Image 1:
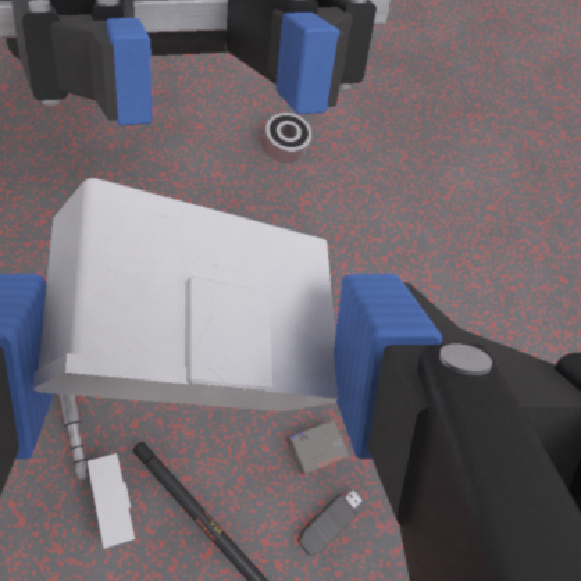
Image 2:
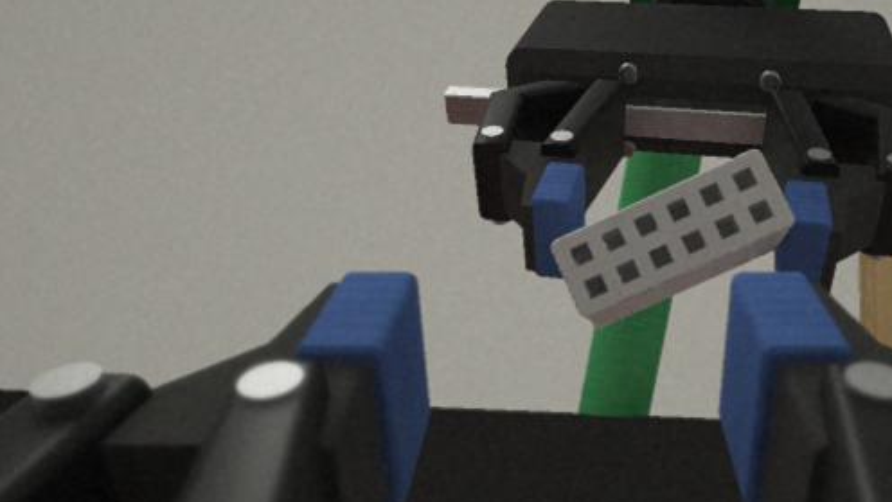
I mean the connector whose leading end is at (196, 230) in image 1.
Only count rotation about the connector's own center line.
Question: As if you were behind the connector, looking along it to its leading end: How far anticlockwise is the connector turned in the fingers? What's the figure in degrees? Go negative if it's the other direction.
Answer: -30
